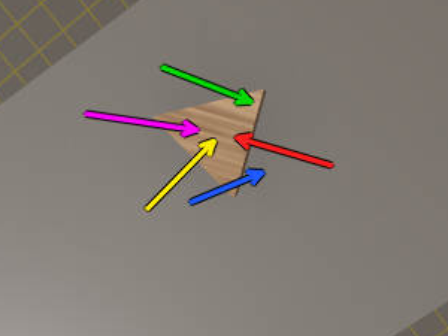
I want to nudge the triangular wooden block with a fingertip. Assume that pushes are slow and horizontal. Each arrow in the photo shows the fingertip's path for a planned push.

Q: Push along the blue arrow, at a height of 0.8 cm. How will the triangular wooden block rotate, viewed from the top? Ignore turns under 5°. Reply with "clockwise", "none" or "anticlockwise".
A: anticlockwise
